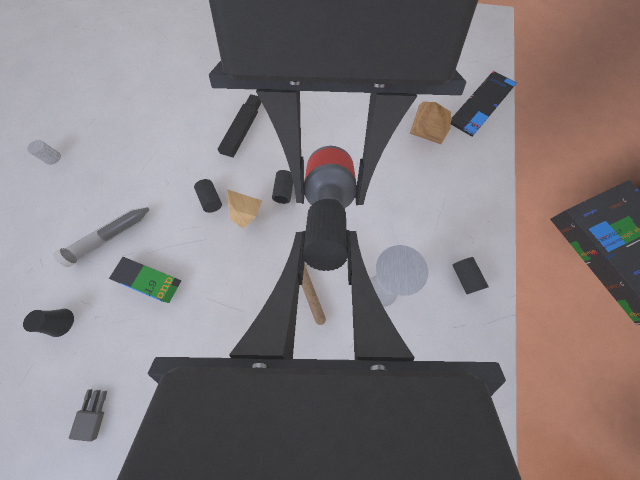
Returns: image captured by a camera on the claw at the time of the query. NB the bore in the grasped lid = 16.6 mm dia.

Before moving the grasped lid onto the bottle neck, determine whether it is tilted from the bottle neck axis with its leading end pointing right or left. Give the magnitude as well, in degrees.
Right, 1°

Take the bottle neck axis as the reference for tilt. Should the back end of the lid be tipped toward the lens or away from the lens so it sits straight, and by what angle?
Toward the lens, 3°

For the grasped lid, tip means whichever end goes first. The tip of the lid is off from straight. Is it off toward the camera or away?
toward

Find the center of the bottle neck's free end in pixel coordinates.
[330, 209]

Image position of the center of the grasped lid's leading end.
[326, 214]

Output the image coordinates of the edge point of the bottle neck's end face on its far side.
[330, 219]

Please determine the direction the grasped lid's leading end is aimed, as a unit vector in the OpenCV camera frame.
[0.04, -0.68, 0.73]

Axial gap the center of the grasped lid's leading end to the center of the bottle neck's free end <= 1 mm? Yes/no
No

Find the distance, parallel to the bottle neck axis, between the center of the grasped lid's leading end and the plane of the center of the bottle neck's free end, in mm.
5.8 mm

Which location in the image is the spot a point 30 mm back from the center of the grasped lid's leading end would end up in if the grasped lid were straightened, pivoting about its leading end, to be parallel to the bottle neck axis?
[326, 252]
